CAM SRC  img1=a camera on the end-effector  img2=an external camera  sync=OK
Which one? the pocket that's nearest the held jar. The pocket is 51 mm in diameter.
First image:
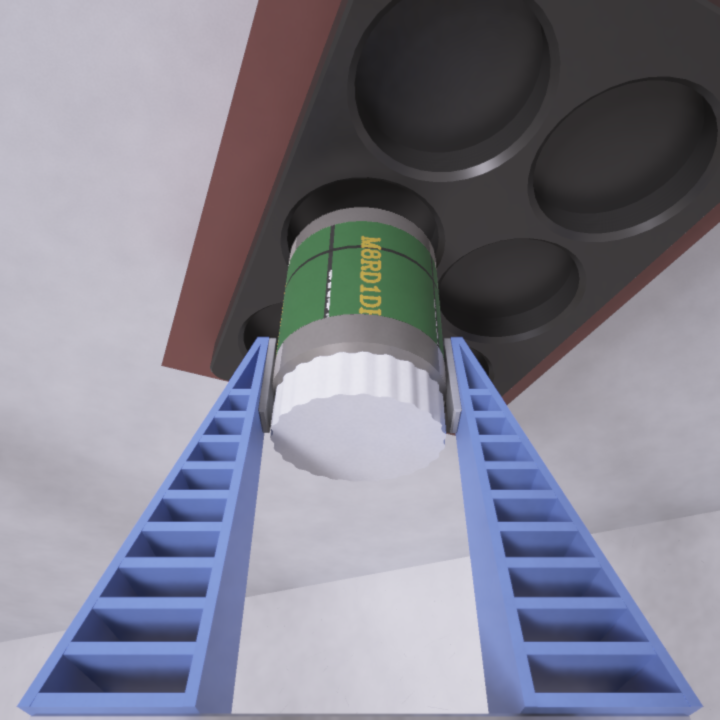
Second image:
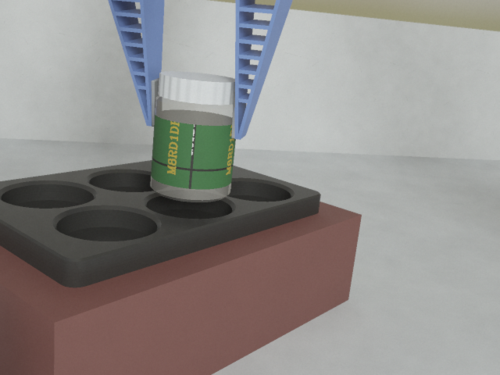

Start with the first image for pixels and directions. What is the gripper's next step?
It's lined up and straight, so slide it straight in.
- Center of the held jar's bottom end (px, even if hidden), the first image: (362, 262)
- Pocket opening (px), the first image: (362, 247)
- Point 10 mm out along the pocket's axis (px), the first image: (362, 268)
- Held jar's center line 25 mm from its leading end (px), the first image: (361, 320)
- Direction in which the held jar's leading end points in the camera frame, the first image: [0.02, -0.79, 0.61]
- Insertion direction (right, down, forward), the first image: [0.01, -0.79, 0.61]
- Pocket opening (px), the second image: (189, 203)
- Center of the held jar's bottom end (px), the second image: (190, 190)
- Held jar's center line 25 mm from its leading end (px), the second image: (193, 149)
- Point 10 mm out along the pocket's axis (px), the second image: (191, 187)
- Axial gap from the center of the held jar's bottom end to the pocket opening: 0.0080 m
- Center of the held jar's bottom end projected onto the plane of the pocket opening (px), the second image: (189, 203)
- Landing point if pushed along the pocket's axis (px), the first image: (362, 246)
